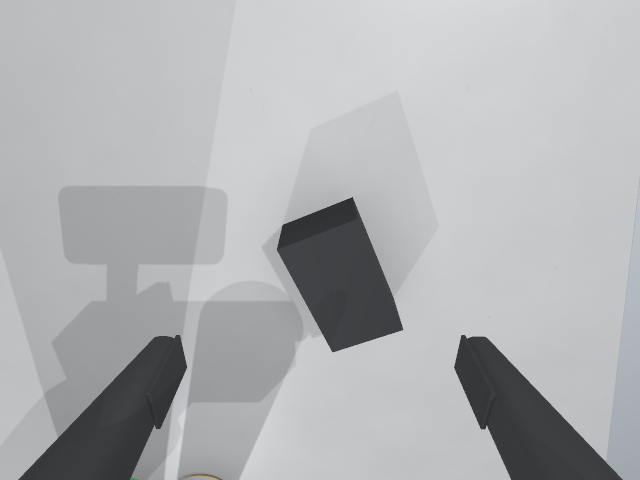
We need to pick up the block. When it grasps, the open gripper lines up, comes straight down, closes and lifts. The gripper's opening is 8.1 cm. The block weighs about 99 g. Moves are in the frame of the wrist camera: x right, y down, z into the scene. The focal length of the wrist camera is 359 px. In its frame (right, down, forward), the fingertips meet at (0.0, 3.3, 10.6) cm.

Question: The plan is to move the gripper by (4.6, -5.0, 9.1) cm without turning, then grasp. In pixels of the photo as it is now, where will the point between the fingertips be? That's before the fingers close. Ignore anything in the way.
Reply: (404, 208)

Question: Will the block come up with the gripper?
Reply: No.
